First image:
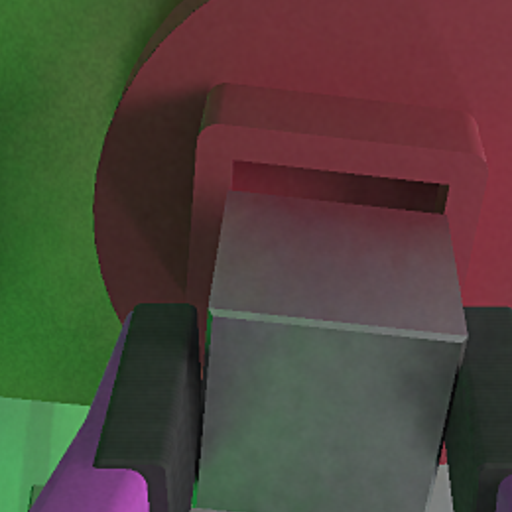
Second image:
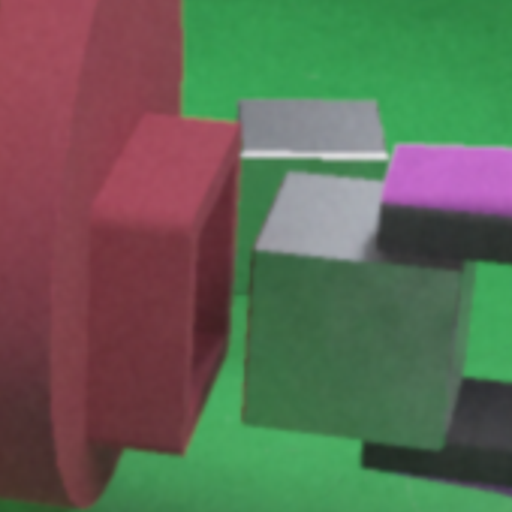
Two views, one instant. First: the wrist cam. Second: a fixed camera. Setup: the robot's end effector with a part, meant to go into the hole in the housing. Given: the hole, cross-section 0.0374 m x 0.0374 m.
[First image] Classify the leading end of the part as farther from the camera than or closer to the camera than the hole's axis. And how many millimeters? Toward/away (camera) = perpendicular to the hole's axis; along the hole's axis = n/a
0 mm
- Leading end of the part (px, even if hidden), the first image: (324, 294)
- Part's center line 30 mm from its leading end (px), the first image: (323, 395)
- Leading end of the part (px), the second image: (262, 297)
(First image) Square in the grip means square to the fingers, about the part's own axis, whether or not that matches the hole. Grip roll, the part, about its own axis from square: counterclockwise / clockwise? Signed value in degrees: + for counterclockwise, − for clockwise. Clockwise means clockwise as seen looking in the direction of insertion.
-7
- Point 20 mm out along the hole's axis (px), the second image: (315, 300)
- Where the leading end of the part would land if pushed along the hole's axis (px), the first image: (324, 266)
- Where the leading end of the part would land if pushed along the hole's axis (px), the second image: (212, 291)
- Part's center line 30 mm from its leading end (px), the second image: (419, 315)
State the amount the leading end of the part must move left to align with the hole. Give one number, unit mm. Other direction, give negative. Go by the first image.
-1
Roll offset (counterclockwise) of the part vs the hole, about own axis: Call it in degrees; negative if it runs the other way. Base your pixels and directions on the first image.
0
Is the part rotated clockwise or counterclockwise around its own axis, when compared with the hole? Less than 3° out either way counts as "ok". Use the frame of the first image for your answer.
ok
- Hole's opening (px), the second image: (212, 288)
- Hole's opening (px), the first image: (327, 267)
